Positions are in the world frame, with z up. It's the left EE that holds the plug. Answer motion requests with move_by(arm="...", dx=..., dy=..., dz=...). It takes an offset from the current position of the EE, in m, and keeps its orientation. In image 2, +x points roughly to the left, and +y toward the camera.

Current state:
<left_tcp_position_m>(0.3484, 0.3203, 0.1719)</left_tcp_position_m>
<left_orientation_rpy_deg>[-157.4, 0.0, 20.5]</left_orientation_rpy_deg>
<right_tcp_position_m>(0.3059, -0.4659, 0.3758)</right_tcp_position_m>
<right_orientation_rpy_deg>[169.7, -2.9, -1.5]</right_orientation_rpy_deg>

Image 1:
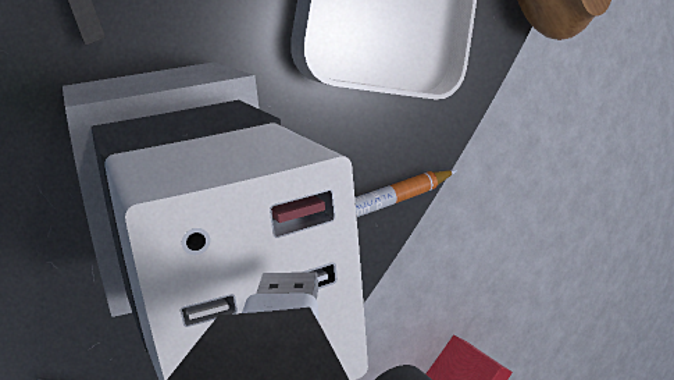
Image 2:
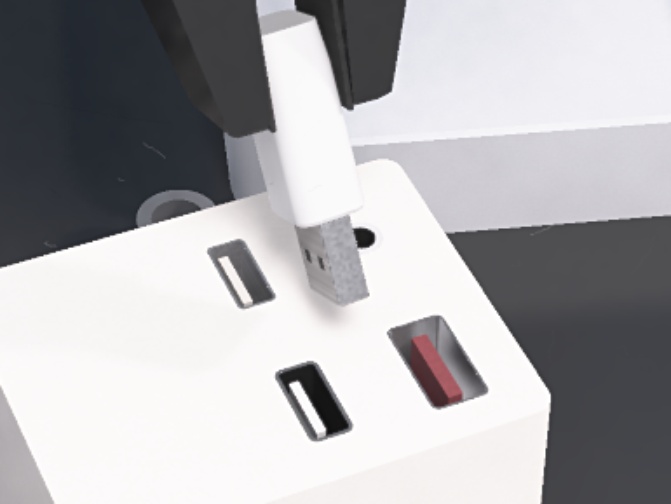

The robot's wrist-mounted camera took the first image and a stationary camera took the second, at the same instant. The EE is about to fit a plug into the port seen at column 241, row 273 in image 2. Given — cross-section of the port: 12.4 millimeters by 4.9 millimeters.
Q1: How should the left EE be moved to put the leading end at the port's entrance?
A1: move_by(arm="left", dx=0.0131, dy=-0.0136, dz=-0.0093)
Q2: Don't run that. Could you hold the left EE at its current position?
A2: move_by(arm="left", dx=0.0000, dy=0.0000, dz=0.0000)
